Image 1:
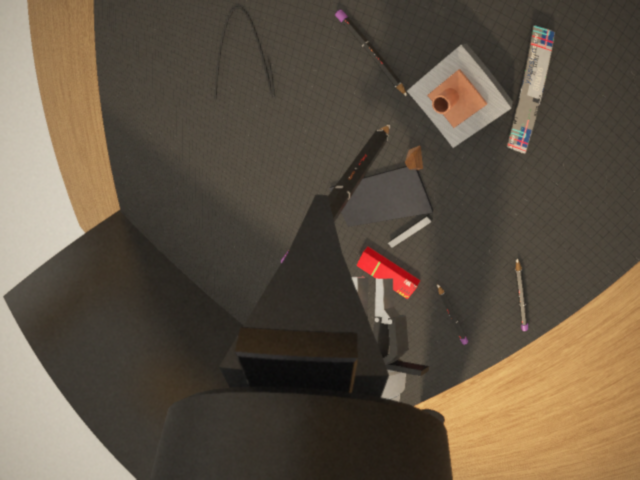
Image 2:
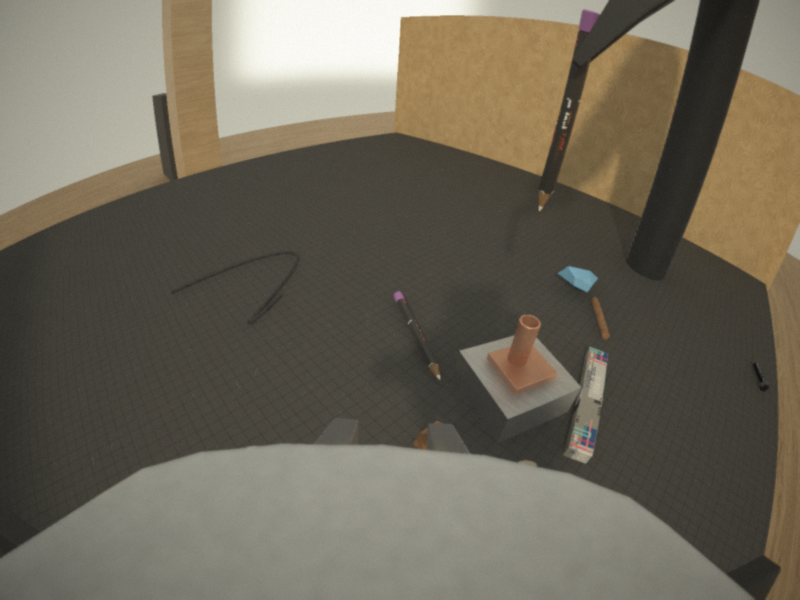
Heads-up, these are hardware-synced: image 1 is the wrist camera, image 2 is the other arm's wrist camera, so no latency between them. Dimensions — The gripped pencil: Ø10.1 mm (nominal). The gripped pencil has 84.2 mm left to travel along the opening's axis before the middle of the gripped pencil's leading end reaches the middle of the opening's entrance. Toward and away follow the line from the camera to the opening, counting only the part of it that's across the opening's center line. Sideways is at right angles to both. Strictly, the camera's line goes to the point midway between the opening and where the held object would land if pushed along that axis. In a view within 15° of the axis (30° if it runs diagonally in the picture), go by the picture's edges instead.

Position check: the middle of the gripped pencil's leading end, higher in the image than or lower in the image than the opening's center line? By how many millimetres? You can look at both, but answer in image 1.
higher, 1.0 mm
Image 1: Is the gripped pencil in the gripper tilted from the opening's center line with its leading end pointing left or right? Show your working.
Leading end at (388, 125)
50 mm back along its center line: (360, 165)
If it were straight, that would be at (353, 150)
The difference has a component of 7.4 px right
At about 1.67 px/mm, that's 7.4 / 1.67 = 4.4 mm
Its back end leans asin(4.4 / 50) = 5° that way, so its leading end points left
Final answer: left
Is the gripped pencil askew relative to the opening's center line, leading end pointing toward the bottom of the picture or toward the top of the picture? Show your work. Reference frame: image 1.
Leading end at (388, 125)
50 mm back along its center line: (360, 165)
If it were straight, that would be at (353, 150)
The difference has a component of 13.7 px toward the bottom of the picture
At about 1.62 px/mm, that's 13.7 / 1.62 = 8.5 mm
Its back end leans asin(8.5 / 50) = 10° that way, so its leading end points toward the top of the picture
Final answer: up
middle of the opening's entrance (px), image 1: (440, 104)
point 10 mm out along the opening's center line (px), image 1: (438, 107)
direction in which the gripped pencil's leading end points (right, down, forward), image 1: [0.46, -0.69, 0.56]
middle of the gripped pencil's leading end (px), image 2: (539, 210)
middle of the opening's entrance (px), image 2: (530, 321)
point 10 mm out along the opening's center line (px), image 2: (533, 310)
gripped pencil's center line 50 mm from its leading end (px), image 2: (560, 140)
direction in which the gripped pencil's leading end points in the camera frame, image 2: [-0.05, 0.68, 0.74]
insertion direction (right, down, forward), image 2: [-0.05, 0.80, 0.59]
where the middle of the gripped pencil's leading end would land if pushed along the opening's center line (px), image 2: (512, 314)
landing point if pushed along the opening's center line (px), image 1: (425, 99)
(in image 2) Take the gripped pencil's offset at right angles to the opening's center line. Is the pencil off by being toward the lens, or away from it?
Away from the lens, 1.9 mm.
